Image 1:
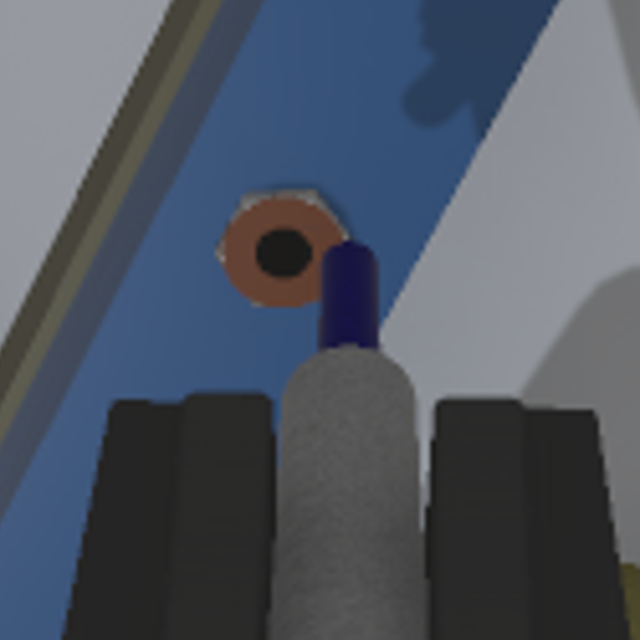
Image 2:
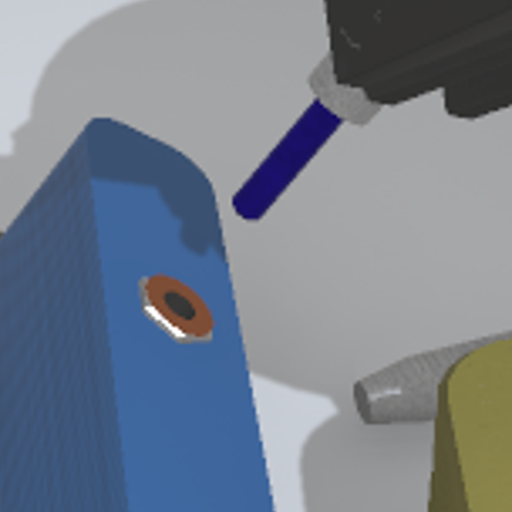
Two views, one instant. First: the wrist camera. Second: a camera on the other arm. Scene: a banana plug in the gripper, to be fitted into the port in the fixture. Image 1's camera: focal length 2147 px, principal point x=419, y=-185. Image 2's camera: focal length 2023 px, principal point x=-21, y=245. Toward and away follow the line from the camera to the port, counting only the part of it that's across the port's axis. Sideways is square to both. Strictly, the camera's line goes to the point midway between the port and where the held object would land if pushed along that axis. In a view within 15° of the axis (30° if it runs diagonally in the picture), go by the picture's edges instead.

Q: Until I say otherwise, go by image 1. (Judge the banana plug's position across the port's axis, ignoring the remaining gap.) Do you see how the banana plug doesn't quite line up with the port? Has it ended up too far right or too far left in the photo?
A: It's ended up too far right.
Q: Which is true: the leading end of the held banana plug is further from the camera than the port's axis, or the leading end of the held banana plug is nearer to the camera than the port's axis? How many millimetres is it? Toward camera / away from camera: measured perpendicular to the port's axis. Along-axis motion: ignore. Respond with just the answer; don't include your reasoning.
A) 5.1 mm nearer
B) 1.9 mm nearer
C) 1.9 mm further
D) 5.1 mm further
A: A
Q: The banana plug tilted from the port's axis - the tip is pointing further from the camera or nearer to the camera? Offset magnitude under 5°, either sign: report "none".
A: none
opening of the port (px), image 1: x=283, y=253
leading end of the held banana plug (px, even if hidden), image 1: x=349, y=262
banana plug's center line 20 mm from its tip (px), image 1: x=349, y=424
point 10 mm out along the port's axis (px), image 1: x=279, y=321
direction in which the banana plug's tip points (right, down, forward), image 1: [-0.03, -0.29, 0.96]
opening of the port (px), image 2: x=179, y=305
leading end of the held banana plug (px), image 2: x=243, y=211
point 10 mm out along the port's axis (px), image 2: x=230, y=245
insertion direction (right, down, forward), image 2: [-0.51, 0.67, 0.53]
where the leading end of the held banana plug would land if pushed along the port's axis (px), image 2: x=189, y=275
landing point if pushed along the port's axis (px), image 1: x=348, y=192
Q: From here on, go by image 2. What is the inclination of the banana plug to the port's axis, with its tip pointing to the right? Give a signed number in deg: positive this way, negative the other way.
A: 0
